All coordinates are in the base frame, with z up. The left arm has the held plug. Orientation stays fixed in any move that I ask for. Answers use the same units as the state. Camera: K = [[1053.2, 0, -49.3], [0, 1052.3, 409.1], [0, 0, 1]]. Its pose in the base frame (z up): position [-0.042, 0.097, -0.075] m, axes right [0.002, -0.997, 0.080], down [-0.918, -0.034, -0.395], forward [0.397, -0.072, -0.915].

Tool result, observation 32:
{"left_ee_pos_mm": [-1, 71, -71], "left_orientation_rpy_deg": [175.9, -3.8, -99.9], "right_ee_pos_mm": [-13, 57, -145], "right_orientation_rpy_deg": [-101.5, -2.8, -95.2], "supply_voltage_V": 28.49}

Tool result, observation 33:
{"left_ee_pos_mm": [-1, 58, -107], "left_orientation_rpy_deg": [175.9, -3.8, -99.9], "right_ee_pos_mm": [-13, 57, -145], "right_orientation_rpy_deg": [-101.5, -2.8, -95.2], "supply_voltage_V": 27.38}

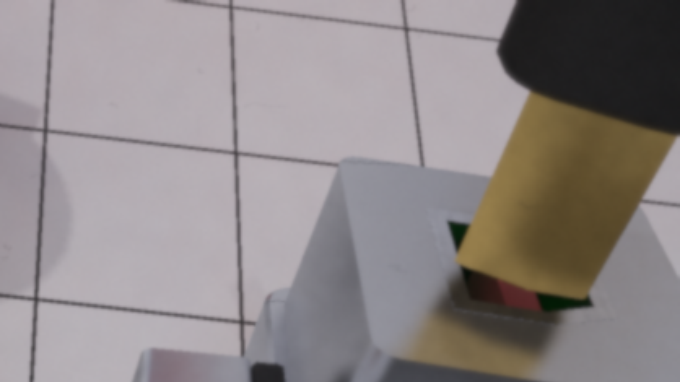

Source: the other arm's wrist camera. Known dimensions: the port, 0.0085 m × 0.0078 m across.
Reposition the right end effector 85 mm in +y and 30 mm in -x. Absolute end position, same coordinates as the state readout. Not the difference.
[-43, 142, -145]
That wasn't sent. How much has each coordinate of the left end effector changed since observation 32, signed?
[0, -13, -36]
